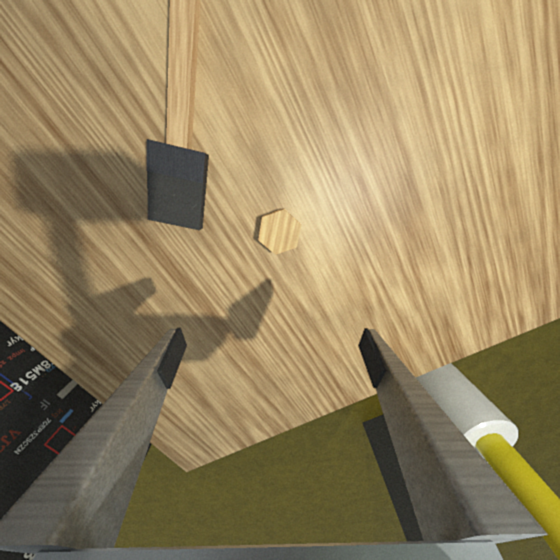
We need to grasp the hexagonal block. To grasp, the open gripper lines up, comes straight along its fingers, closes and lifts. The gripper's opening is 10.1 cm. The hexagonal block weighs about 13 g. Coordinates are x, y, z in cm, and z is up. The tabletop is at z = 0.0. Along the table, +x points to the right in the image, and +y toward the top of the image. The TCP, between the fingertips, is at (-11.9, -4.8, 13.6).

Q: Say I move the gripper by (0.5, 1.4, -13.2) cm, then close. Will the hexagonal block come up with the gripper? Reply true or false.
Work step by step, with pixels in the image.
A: Open fingertips: (232, 253) and (323, 254)
Their height above the table: 0.4 cm
Way in: clear.
The fingers overlap it by 1.0 cm from their tips.
They meet a corner or a slope.
That's too steep for friction to hold.
Answer: false
